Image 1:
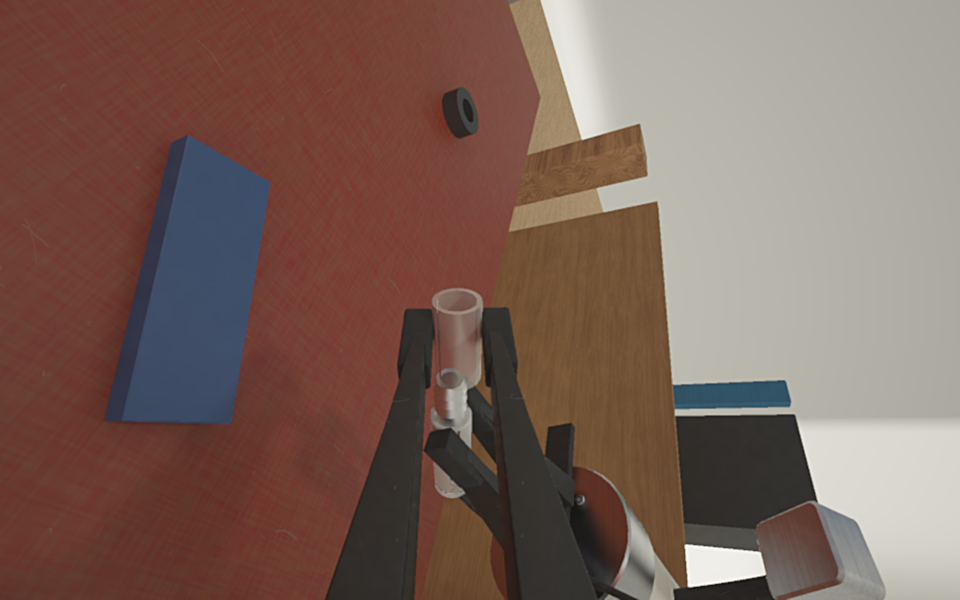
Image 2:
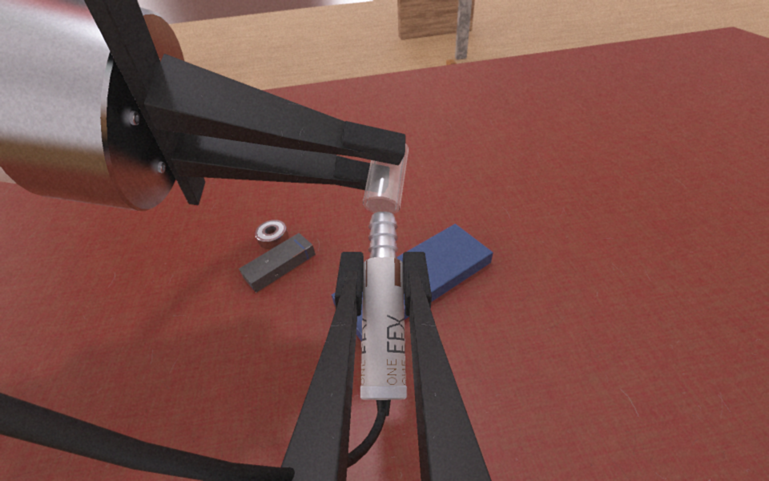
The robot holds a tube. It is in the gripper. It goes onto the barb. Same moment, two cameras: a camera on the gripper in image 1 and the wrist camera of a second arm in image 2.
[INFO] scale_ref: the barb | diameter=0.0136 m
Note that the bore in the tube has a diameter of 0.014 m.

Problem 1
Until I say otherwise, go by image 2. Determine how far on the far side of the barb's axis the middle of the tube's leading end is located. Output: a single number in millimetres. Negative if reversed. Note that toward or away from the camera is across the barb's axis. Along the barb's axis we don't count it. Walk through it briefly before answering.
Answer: Image 2: leading end at (381, 206), barb at (383, 216)
Image 1: leading end at (457, 375), barb at (449, 378)
Let g be the gap along the axis, d the offset away from image 2's camera, and s the offset to the right in image 2
s ≈ -0.9 mm
In image 2 it looks 4.7 mm out along the axis: 0.9 g - 0.43 d = 4.7
In image 1 it looks 3.2 mm across the axis (right is positive): -0.96 d + 0.27 s = 3.2
Solving: g = 3.5 mm, d = -3.6 mm
Answer: -3.6
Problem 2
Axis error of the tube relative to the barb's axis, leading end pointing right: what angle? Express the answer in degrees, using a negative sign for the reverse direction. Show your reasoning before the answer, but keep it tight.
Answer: Leading end at (381, 206)
20 mm back along its center line: (387, 170)
If it were straight, that would be at (381, 169)
The difference has a component of 6.2 px right
At about 2.06 px/mm, that's 6.2 / 2.06 = 3.0 mm
Its back end leans asin(3.0 / 20) = 9° that way, so its leading end points left
Answer: -9
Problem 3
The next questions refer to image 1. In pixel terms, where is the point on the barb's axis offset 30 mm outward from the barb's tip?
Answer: (448, 322)
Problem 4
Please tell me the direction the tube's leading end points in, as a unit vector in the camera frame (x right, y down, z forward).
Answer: [-0.02, 0.86, 0.52]
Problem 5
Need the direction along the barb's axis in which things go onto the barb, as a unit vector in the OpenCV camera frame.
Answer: [-0.02, 0.77, 0.64]
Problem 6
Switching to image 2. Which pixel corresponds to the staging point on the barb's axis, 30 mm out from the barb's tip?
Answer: (382, 162)
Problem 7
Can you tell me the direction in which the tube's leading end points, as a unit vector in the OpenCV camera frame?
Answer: [-0.15, 0.90, -0.40]
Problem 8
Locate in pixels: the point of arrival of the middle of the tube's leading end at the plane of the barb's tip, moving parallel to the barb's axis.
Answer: (381, 213)
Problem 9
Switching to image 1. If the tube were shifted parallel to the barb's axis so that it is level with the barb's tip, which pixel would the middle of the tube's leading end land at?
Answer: (457, 381)
